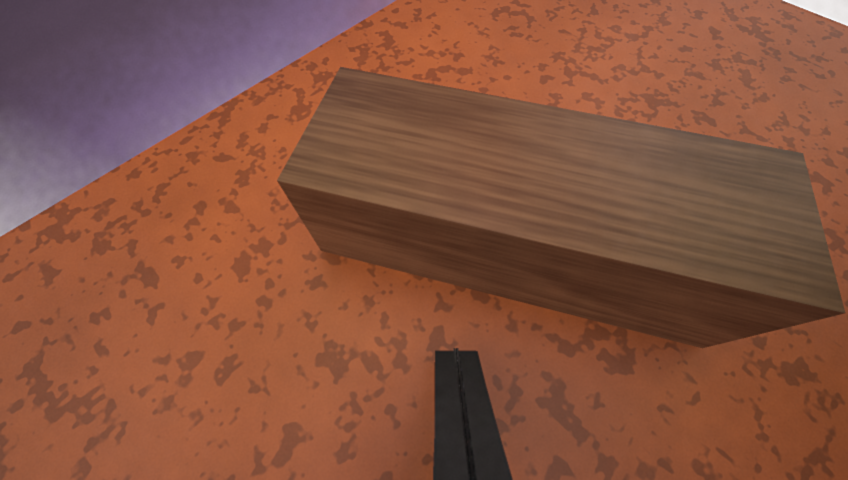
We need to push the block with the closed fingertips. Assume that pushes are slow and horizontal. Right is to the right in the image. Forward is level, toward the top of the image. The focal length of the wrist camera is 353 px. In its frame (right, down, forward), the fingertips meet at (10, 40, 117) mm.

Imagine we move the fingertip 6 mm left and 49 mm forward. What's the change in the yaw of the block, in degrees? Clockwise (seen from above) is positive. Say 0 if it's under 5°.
17

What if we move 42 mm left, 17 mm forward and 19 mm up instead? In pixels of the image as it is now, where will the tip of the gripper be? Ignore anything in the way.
(321, 294)
